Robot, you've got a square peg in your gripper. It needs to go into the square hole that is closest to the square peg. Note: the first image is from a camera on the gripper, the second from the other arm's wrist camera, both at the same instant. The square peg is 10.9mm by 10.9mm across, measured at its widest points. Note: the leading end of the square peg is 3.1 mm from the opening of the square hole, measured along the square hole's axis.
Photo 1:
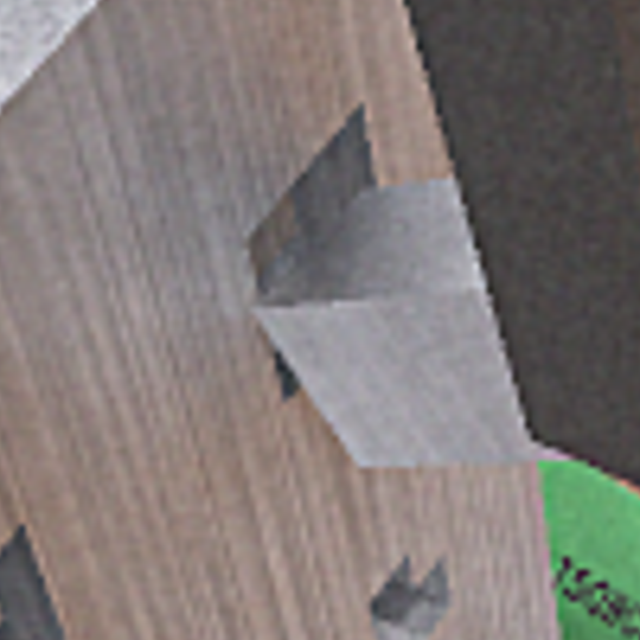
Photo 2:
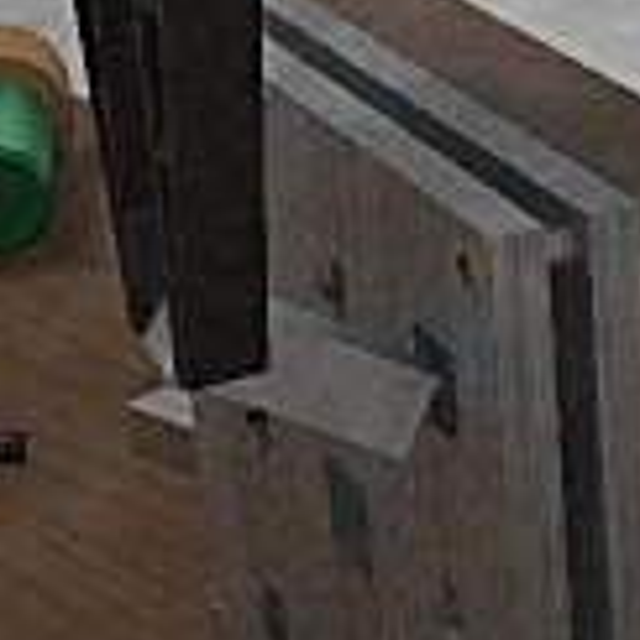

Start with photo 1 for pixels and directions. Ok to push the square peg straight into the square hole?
Not yet. Tilt the square peg's tail end 16 degrees down in the image and 27 degrees away from the camera, pivoting on its tip. Move the square peg 3.1 mm up in the image and 0.8 mm towards the camera. Then guide it straight in.

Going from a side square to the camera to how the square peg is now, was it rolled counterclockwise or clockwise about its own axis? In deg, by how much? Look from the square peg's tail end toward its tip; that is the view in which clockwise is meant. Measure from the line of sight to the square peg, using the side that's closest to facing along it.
33 degrees counterclockwise

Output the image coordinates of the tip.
[356, 330]

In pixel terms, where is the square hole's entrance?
[322, 257]

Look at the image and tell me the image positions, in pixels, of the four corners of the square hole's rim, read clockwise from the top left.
[362, 100], [392, 272], [284, 406], [245, 240]

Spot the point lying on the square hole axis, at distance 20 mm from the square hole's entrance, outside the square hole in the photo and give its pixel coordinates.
[611, 382]

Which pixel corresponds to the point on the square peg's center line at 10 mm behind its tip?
[462, 321]

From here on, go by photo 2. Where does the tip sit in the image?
[408, 402]

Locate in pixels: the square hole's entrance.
[435, 383]

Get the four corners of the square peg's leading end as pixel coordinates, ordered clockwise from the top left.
[410, 348], [442, 379], [405, 459], [374, 425]

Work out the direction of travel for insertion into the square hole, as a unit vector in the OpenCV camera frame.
[0.92, -0.16, 0.36]

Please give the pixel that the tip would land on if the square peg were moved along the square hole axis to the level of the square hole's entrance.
[430, 397]

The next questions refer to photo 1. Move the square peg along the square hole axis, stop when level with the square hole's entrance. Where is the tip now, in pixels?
[313, 311]
